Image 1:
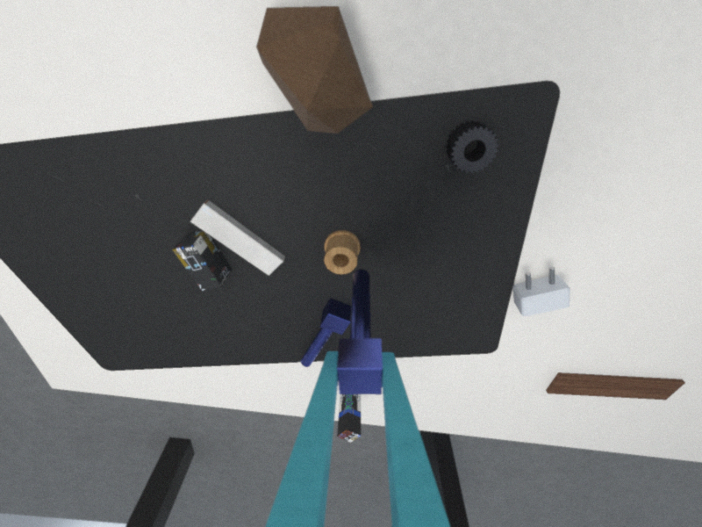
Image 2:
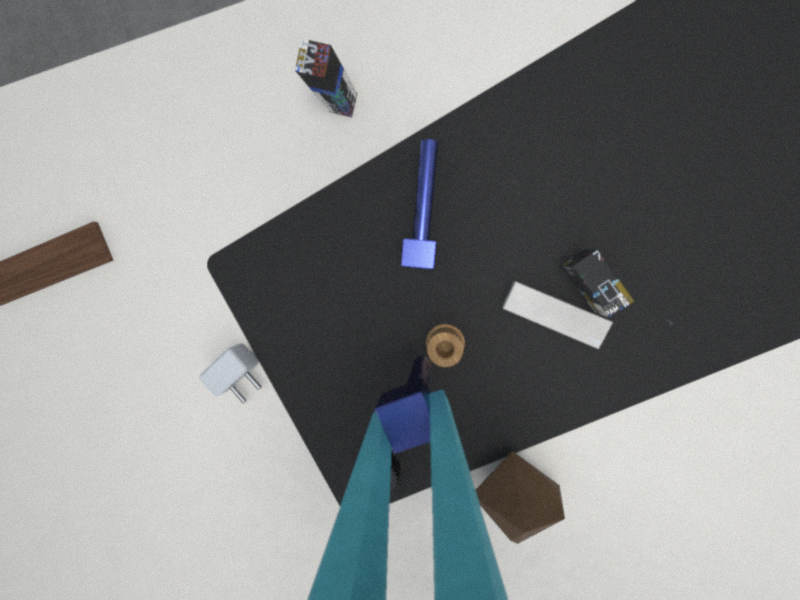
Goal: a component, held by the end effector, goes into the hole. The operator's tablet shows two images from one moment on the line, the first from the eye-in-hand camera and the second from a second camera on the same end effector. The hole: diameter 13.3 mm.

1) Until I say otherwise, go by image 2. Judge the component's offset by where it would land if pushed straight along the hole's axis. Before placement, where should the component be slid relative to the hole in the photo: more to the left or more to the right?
It should be slid more to the right.

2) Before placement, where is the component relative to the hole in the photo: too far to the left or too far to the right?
It's too far to the left.

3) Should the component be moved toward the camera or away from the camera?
toward the camera

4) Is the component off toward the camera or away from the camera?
away from the camera

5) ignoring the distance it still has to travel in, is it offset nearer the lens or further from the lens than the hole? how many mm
further from the lens, 8.0 mm
